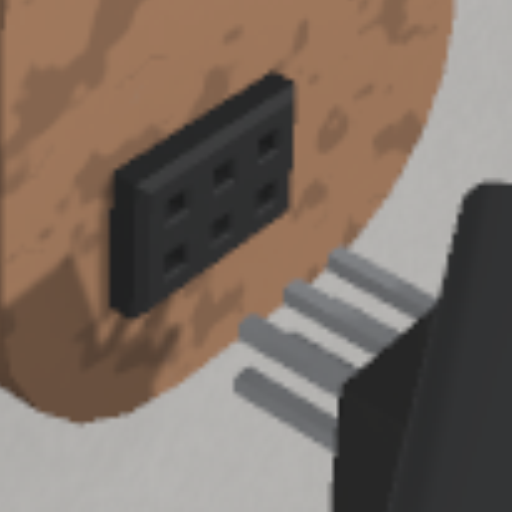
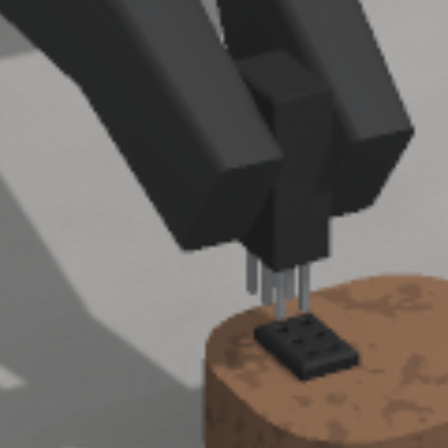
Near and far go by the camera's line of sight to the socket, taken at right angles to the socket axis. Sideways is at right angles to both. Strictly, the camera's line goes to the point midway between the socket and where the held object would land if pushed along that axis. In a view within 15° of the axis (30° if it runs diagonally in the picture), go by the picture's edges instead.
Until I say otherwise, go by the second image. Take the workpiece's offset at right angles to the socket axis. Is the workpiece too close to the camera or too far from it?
Too close
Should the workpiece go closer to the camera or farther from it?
Farther
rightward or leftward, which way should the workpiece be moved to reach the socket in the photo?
rightward
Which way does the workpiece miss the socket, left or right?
left
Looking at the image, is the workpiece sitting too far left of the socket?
Yes
